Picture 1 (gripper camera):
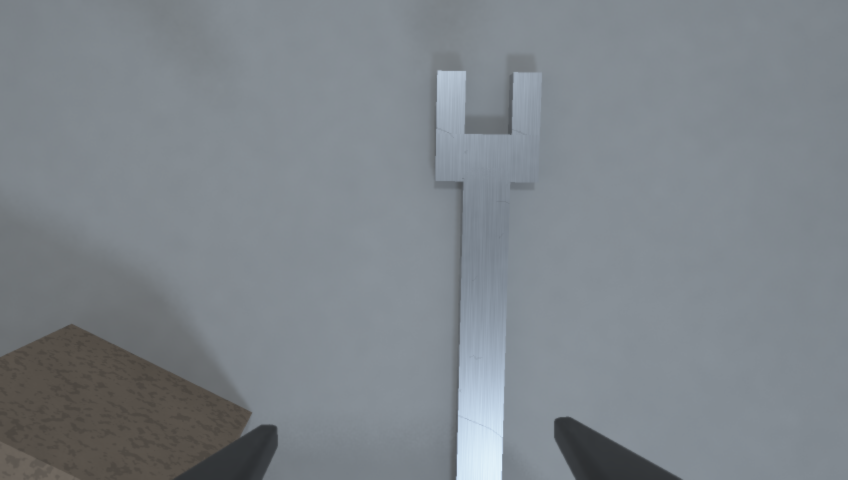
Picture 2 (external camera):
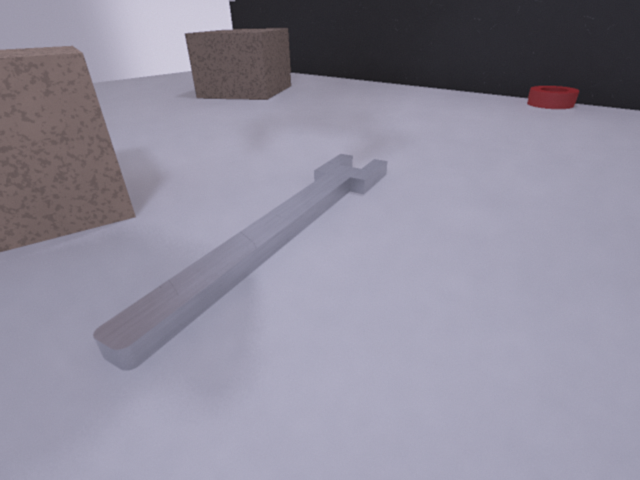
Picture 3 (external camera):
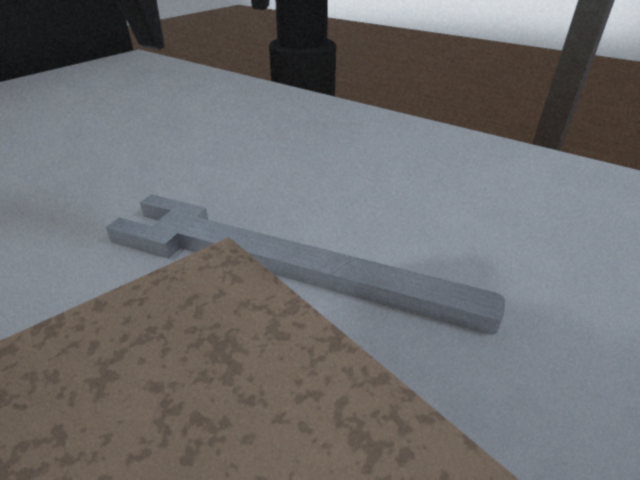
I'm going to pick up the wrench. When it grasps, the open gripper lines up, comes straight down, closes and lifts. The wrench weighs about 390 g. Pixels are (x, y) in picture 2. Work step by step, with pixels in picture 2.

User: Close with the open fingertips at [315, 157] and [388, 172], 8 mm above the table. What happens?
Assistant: Way in: clear.
The fingers overlap it by 3 mm from their tips.
Width at the pads: 41 mm
Once gripped, the pads press on it about 5° from head-on.
Weight: about 390 g
Center of mass: [293, 215], 87 mm horizontally from the middle of where it's gripped
That's more twist than the pads can resist.
Answer: It swings in the fingers, since they grip too far from its center of mass.
